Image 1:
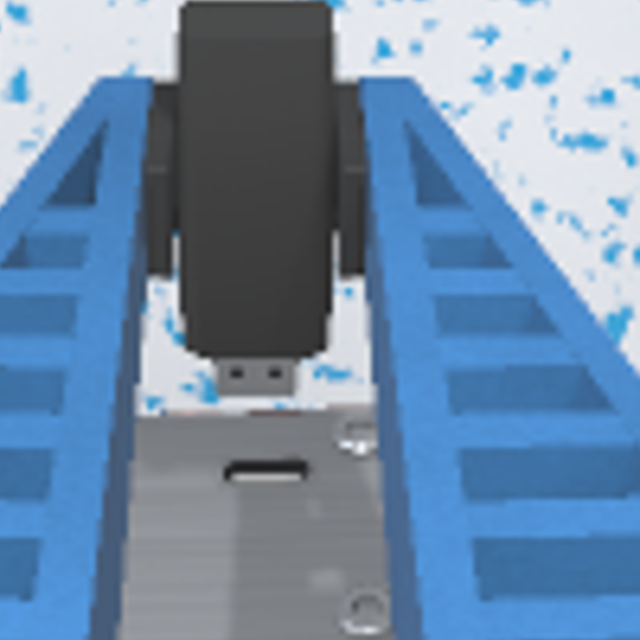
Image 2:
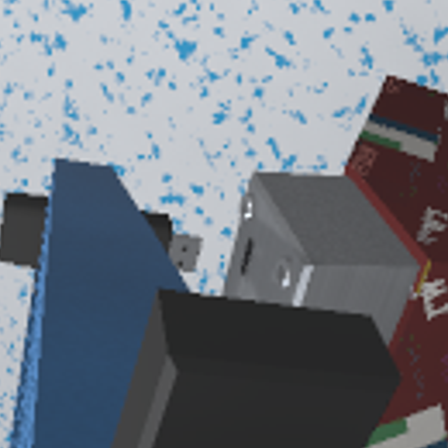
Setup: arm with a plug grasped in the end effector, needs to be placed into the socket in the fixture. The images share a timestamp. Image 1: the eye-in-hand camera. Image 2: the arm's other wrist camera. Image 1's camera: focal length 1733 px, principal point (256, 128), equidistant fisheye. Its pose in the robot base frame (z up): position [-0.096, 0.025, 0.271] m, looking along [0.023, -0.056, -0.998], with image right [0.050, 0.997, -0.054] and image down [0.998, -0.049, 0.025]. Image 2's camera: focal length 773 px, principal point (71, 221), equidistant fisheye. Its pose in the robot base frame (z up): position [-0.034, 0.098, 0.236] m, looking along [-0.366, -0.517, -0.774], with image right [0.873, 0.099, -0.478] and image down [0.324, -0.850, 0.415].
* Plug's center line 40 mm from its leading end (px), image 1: (255, 21)

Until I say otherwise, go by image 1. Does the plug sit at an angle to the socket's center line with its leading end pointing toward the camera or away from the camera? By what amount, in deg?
Toward, 6°

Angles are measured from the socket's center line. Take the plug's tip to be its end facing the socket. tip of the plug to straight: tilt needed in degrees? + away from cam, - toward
+6°
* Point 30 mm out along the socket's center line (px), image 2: (104, 254)

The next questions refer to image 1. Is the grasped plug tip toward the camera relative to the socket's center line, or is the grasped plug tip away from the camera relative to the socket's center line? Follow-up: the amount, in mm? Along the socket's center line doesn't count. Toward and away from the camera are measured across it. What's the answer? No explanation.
Away, 1 mm
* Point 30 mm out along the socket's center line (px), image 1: (243, 244)
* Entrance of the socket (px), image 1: (266, 471)
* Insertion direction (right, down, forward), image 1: [0.07, 0.81, 0.59]
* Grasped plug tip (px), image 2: (197, 255)

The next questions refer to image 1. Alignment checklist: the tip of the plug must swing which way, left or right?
right

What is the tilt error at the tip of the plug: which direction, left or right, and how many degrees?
Left, 5°
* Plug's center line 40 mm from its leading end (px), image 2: (2, 226)
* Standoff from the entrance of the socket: 11 mm
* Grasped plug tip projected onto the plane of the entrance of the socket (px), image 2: (245, 256)
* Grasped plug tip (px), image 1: (255, 391)
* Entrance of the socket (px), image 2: (247, 257)
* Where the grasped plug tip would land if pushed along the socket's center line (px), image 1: (263, 465)

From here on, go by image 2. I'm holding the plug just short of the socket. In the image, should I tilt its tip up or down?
Up

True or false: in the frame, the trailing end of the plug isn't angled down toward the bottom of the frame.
True
